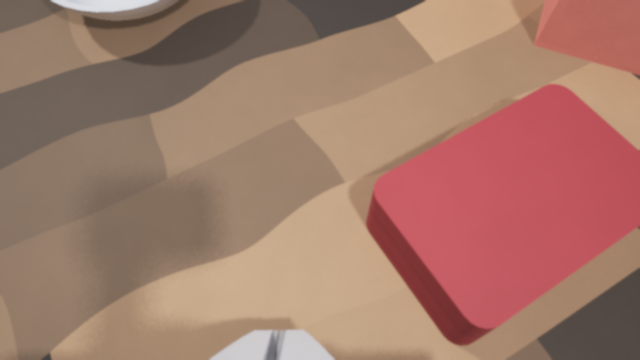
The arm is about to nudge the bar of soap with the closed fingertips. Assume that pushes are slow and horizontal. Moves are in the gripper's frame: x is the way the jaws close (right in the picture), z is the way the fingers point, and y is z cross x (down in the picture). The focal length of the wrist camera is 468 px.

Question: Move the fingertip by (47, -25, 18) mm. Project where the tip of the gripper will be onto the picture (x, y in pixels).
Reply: (427, 249)

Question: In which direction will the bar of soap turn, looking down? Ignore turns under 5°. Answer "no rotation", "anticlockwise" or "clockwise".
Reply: no rotation

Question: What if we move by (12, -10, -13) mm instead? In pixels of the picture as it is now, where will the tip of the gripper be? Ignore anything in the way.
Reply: (320, 337)

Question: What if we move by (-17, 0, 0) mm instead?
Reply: (221, 350)
